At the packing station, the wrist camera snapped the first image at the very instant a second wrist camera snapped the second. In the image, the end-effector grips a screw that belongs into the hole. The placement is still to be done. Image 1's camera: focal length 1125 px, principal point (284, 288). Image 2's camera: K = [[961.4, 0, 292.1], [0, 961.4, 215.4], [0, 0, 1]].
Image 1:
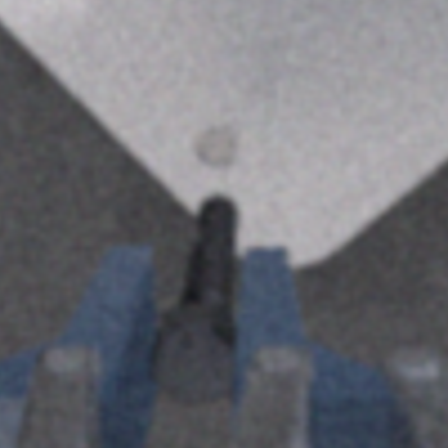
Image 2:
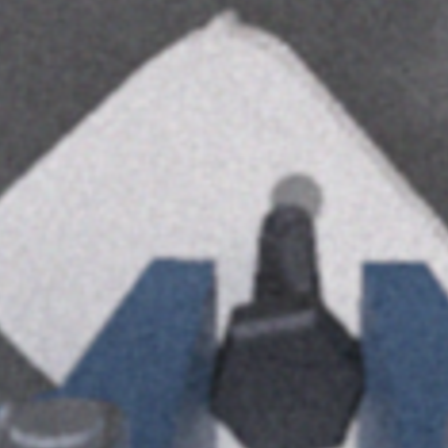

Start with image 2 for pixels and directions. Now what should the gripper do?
Shift the screw 1.4 mm right and 3.0 mm toward the bottom of the picture. Then guide it straight in.
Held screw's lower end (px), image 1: (218, 212)
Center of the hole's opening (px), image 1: (218, 146)
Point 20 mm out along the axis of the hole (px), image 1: (212, 179)
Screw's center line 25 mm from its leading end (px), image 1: (209, 272)
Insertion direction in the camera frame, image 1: [0.00, -0.42, 0.91]
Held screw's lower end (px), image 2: (287, 229)
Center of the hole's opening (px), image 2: (296, 200)
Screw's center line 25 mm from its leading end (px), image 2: (287, 283)
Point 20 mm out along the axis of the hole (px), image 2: (297, 232)
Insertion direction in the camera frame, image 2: [0.00, -0.25, 0.97]
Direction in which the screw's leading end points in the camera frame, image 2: [0.00, -0.23, 0.97]
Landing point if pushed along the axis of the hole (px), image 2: (288, 183)
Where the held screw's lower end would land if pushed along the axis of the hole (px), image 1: (226, 160)

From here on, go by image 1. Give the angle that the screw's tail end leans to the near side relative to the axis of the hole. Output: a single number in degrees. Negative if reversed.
-1.3
